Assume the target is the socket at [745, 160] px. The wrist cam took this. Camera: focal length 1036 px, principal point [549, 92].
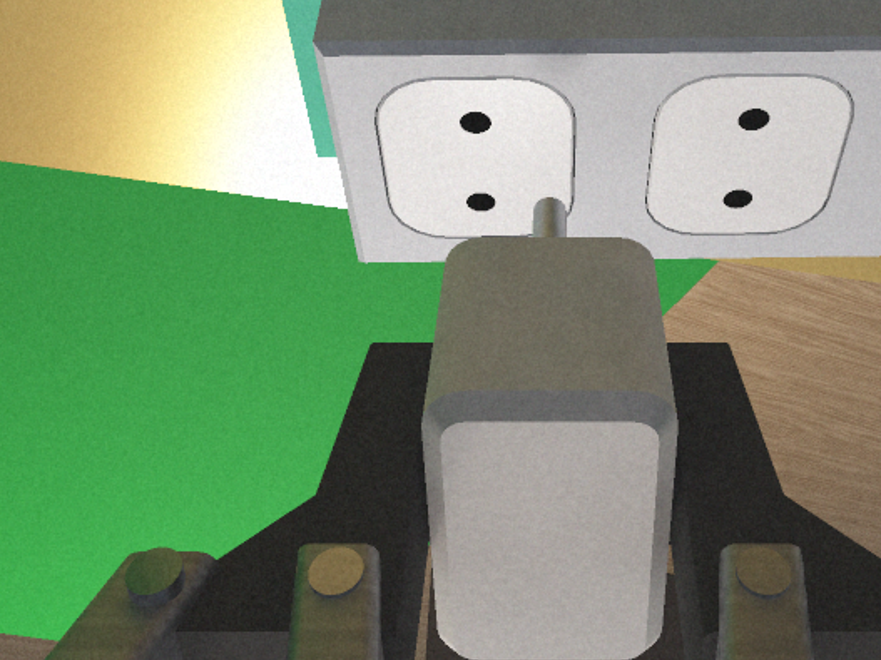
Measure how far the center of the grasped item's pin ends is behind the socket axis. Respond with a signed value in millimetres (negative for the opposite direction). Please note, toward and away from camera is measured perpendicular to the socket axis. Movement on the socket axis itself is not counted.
-13

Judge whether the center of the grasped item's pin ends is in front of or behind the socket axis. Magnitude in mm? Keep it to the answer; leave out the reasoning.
13 mm in front

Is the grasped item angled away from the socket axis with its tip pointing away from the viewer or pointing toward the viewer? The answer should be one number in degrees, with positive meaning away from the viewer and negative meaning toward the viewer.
16

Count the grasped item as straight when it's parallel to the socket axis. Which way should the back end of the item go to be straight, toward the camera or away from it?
Away from the camera, by 16°.
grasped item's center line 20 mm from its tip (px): [549, 369]
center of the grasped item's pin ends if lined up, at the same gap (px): [773, 296]

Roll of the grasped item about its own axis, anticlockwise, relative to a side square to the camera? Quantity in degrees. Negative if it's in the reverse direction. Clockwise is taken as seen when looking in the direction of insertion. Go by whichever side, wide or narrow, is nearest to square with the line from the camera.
0
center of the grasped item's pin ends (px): [549, 266]

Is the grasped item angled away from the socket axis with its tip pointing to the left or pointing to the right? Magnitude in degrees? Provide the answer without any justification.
1° left

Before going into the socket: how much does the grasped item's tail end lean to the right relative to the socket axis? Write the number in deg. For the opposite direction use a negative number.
1

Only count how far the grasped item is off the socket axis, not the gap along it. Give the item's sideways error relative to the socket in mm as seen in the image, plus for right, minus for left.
-30 mm

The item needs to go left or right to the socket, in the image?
Right
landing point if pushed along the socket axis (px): [546, 129]
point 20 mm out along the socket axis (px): [766, 262]
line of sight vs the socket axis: 49°
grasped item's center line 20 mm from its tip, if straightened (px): [552, 399]
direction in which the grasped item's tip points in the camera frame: [0.00, -0.47, 0.88]
